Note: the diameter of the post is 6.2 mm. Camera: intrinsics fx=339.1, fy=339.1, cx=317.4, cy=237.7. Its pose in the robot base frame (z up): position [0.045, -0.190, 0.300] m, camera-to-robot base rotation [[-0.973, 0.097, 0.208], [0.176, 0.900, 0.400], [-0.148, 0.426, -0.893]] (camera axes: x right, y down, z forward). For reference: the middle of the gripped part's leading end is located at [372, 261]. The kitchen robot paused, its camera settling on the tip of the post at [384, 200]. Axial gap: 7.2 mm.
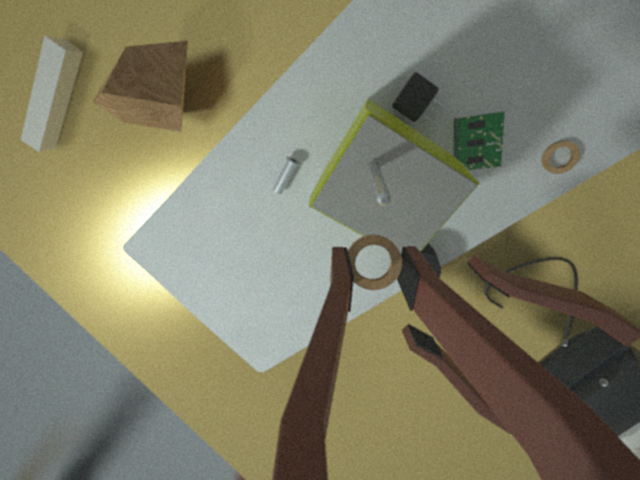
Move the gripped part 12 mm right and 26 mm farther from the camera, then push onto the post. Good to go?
No. That move goes the wrong way. Tilt the gripped part's back end 7° left and 20° farther from the camera, pivoting on its leading end. Shift the gripped part 12 mm right and 26 mm closer to the camera. Then slide it straight on.

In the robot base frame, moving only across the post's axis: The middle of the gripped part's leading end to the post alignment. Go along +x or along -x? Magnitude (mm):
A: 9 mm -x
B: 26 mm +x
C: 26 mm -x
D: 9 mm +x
A

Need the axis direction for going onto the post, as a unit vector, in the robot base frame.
[0.09, -0.08, -0.99]

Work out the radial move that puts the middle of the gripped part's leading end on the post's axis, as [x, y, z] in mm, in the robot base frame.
[-9.1, -26.6, 1.2]

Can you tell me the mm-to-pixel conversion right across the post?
2.3

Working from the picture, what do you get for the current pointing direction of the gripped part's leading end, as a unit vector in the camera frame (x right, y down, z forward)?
[0.03, -0.13, 0.99]

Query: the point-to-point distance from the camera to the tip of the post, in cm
15.7 cm

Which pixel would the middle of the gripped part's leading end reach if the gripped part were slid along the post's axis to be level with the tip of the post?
[371, 253]
